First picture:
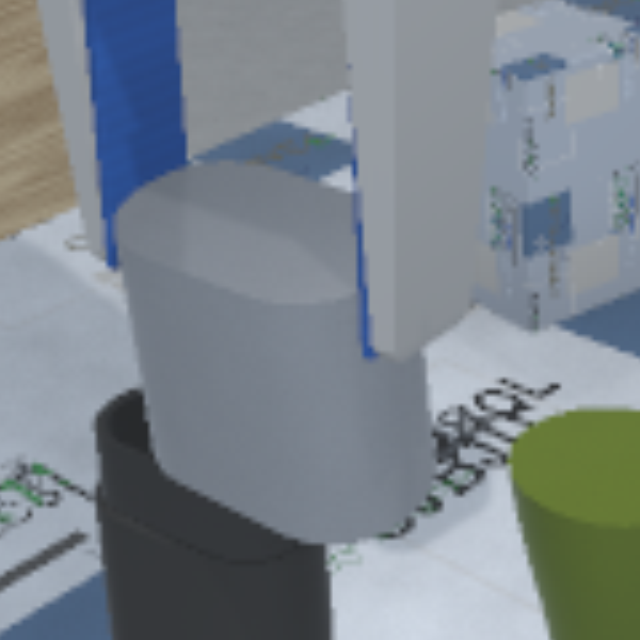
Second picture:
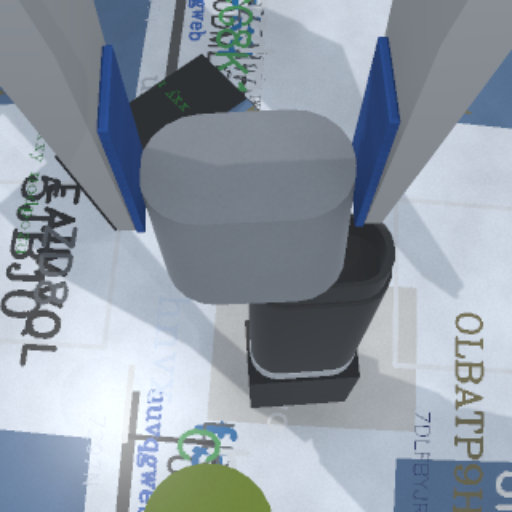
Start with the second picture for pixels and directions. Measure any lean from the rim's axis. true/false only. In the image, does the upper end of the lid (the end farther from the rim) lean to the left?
true

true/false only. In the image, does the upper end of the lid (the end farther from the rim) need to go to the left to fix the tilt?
false

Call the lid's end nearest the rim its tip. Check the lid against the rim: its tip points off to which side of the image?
Right

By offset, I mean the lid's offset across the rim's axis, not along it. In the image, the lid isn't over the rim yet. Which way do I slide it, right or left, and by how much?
Right, 14.4 mm

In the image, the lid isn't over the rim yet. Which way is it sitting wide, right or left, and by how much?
Left, 14.4 mm

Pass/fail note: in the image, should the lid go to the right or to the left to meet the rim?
To the right

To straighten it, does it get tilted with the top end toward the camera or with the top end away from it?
Top toward

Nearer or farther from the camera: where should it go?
farther

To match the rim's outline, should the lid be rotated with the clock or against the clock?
against

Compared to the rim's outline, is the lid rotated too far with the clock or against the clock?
with
